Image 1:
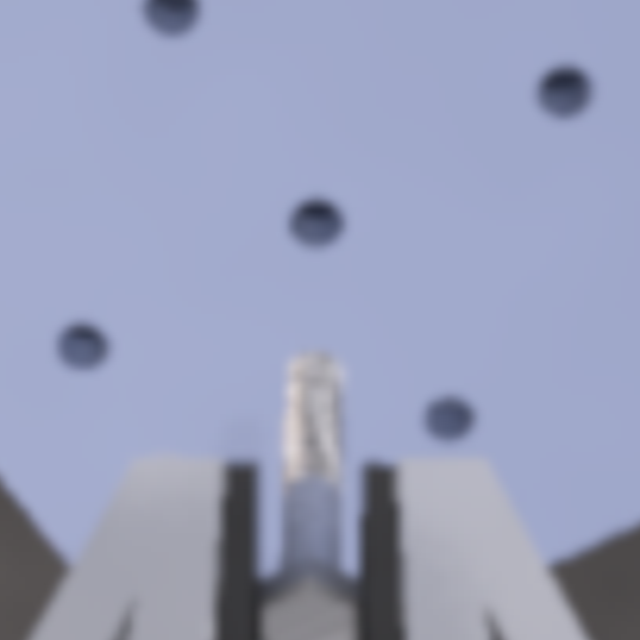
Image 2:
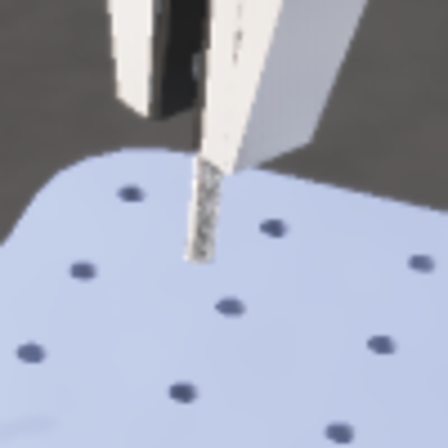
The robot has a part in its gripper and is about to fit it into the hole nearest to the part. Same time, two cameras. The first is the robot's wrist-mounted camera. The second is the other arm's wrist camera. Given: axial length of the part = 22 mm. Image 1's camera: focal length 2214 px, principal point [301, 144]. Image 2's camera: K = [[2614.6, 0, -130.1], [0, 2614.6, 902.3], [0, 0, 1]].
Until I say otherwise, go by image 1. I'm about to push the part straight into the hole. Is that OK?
Yes. It's lined up and straight, so slide it straight in.
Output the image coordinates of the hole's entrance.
[316, 223]
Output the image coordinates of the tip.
[315, 371]
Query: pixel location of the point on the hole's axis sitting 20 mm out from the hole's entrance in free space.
[315, 398]
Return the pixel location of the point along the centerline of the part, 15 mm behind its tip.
[311, 534]
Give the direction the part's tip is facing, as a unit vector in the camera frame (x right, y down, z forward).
[0.02, -0.44, 0.90]
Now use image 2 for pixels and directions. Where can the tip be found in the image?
[199, 257]
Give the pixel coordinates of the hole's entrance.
[183, 392]
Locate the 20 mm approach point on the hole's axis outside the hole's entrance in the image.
[203, 232]
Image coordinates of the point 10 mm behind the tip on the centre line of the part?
[209, 170]
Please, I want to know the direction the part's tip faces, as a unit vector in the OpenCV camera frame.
[0.00, 0.67, 0.74]
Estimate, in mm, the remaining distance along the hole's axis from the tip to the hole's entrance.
17 mm
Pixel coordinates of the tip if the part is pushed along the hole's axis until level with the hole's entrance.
[183, 392]
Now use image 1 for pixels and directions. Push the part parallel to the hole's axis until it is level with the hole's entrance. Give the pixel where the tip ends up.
[316, 225]
